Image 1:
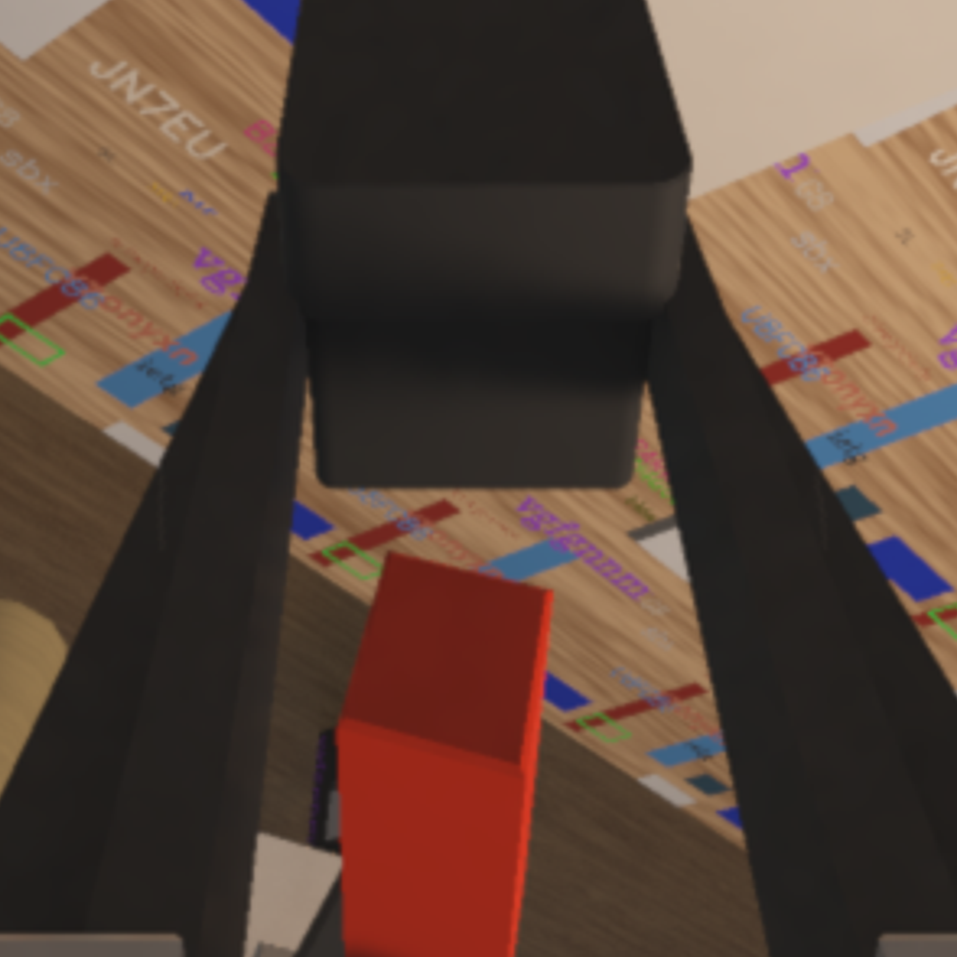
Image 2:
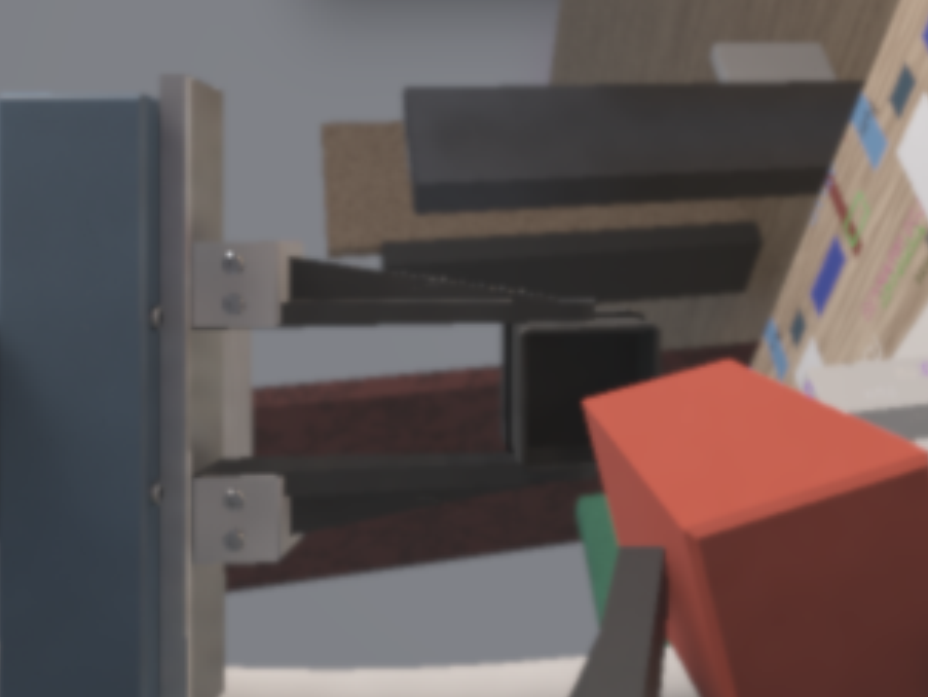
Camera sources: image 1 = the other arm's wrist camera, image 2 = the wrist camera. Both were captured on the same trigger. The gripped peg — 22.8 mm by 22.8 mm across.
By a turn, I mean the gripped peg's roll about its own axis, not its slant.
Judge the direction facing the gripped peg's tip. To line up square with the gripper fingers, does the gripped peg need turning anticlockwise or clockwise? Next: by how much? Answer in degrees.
Anticlockwise, 14°
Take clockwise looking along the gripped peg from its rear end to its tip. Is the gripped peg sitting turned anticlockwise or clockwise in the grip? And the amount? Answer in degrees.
Anticlockwise, 14°
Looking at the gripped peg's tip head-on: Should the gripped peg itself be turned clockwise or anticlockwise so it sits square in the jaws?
Anticlockwise
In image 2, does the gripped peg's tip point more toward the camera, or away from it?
Away
